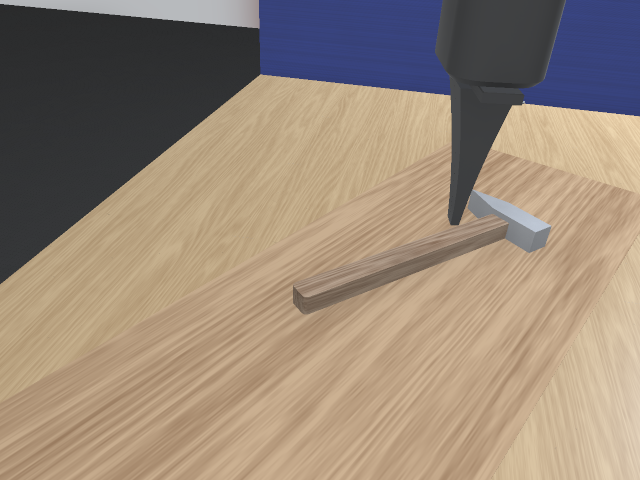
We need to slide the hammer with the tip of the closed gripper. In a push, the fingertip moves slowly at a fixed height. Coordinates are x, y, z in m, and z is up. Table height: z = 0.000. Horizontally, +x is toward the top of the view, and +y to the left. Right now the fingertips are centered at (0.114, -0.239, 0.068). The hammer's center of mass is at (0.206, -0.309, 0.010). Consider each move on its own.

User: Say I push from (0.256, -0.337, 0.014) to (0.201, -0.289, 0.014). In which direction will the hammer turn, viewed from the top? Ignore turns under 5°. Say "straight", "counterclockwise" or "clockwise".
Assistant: counterclockwise

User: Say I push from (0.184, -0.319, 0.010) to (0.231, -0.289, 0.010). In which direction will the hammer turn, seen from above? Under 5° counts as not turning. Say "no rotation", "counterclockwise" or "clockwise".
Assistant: clockwise

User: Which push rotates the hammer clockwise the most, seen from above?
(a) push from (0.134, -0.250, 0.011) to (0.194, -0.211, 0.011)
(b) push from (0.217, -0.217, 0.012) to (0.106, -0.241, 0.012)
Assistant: (a)

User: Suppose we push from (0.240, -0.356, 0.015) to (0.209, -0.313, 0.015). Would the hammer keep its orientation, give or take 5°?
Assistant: Yes.

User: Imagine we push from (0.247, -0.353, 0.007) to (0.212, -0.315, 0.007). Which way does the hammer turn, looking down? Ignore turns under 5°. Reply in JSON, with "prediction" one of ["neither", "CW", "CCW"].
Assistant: {"prediction": "neither"}

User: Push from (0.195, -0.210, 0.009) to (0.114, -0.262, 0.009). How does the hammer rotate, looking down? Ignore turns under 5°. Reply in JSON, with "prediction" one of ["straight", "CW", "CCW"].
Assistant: {"prediction": "CCW"}
